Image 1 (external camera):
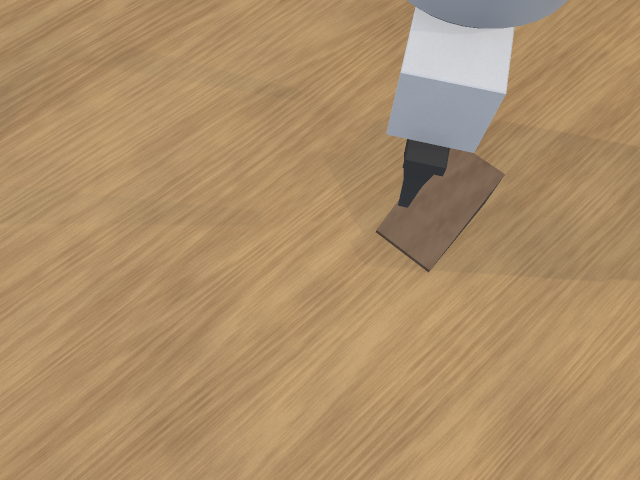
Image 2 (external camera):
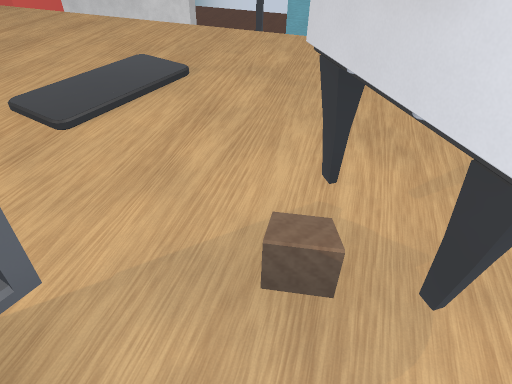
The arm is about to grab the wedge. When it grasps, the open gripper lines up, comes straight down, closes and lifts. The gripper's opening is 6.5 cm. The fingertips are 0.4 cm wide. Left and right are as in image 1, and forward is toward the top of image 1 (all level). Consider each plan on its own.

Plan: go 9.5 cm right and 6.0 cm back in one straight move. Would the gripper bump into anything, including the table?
No.

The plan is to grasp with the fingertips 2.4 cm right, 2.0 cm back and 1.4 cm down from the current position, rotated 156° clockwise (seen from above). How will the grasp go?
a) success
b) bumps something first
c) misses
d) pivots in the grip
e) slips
e
